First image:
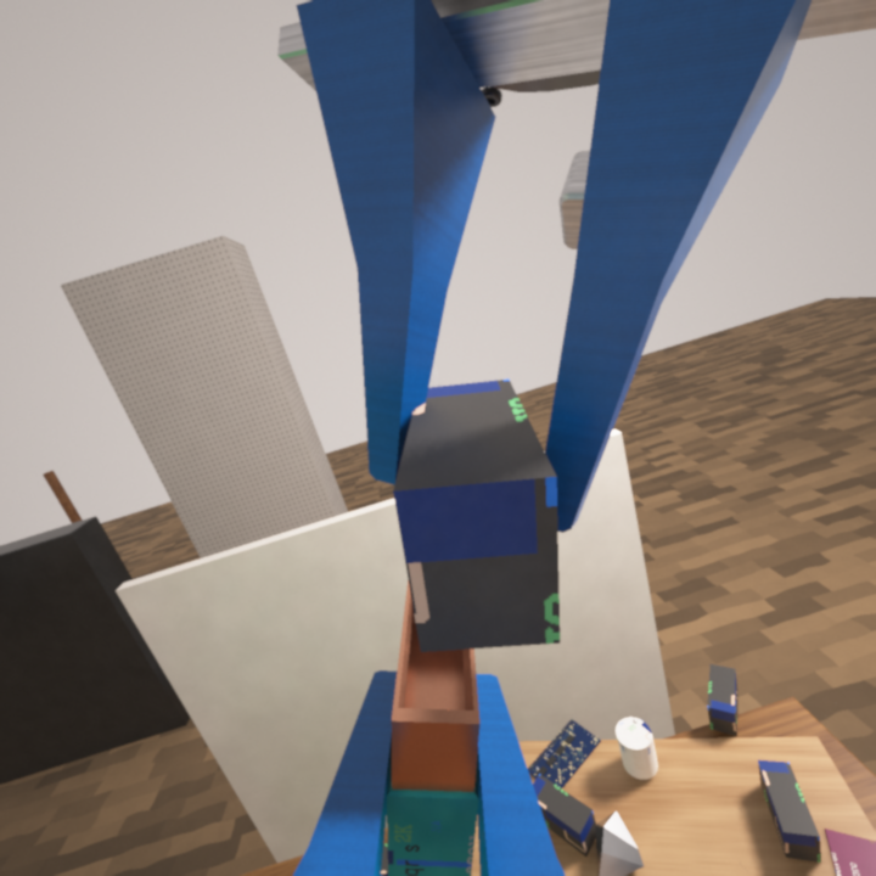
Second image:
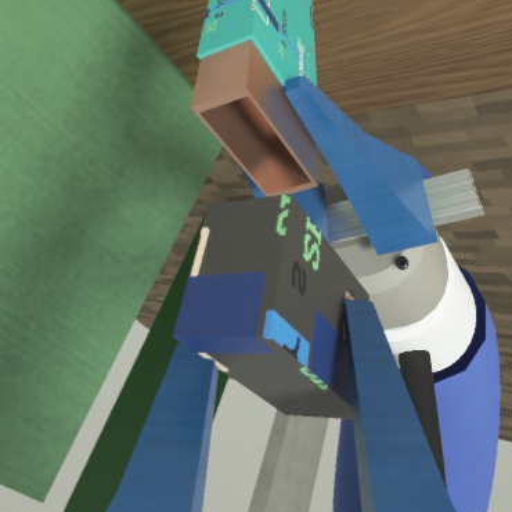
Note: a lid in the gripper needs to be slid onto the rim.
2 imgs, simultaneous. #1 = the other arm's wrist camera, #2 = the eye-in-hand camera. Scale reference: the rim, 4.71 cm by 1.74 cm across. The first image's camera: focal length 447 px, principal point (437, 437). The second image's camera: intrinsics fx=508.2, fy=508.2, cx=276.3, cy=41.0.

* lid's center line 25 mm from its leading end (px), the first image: (469, 435)
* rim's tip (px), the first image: (437, 630)
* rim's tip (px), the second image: (258, 149)
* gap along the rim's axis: 29.6 mm
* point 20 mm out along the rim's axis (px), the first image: (440, 563)
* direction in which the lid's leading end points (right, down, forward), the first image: [0.12, 0.93, 0.36]

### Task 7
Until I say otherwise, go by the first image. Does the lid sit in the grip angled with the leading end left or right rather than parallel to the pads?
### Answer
right
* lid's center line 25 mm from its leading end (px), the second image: (281, 364)
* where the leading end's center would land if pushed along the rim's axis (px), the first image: (471, 658)

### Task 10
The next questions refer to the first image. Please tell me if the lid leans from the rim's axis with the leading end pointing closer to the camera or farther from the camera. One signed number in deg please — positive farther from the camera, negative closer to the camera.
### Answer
1
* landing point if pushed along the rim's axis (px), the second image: (294, 157)
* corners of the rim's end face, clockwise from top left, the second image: (190, 107), (246, 87), (318, 186), (269, 199)
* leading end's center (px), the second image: (295, 252)
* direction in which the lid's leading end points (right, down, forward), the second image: [0.15, -0.67, 0.73]
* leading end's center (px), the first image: (480, 549)

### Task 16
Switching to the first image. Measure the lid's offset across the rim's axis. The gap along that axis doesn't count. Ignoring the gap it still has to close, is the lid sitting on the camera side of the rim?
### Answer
Yes

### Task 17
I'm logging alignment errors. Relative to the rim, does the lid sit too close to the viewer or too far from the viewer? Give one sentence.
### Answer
It sits too close to the viewer.

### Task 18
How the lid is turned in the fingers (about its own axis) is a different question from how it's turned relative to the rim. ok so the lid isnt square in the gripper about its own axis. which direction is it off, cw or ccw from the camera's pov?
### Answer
ccw

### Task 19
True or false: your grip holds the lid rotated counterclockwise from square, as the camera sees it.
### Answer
True
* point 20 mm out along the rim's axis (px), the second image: (255, 209)
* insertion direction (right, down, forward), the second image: [0.02, -0.62, 0.78]

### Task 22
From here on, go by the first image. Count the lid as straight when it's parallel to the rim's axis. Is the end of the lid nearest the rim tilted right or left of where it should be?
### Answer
right

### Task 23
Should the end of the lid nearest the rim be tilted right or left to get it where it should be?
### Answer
left
